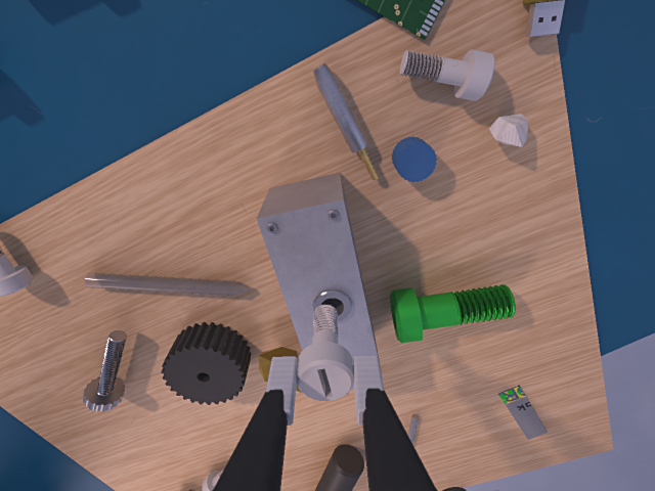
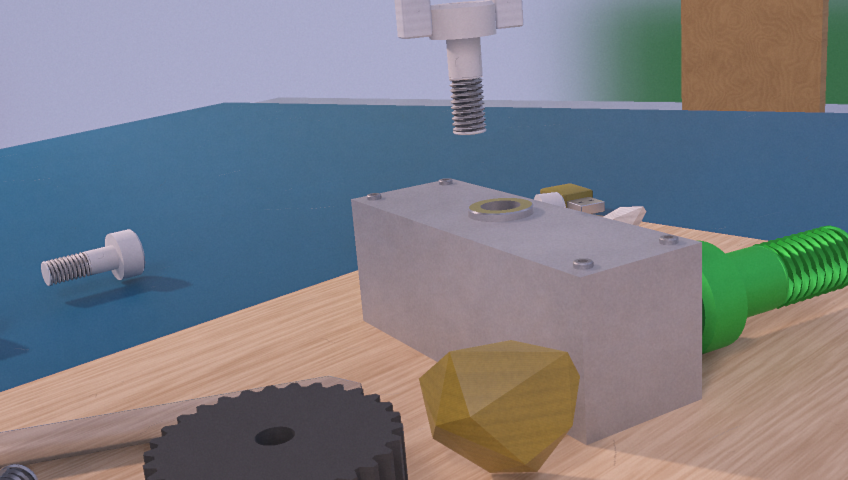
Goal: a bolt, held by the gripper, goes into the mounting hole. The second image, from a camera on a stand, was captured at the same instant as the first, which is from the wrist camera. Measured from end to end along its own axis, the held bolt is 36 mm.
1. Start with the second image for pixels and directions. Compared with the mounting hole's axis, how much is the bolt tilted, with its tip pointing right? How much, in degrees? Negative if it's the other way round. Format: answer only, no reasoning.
0
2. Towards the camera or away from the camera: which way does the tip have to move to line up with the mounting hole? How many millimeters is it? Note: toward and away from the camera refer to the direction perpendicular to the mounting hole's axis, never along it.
Towards, 10 mm
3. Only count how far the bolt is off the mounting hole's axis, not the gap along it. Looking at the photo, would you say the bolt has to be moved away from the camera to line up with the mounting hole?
No
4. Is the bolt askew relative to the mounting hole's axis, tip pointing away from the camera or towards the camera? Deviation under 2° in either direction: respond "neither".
neither
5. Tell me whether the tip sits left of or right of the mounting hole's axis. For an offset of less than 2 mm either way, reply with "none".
Left
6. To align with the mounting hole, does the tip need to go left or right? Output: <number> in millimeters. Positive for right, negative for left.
7
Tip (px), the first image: (325, 313)
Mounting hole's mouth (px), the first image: (332, 307)
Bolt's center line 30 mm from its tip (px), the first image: (325, 368)
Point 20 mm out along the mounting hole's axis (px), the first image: (333, 336)
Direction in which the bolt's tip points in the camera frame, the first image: [0.00, -0.47, 0.88]
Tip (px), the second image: (469, 132)
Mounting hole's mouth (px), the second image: (500, 205)
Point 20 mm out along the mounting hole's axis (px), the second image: (496, 135)
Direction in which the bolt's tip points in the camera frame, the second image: [0.08, 0.96, 0.27]
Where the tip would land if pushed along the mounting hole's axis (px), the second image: (474, 198)
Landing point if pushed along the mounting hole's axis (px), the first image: (325, 286)
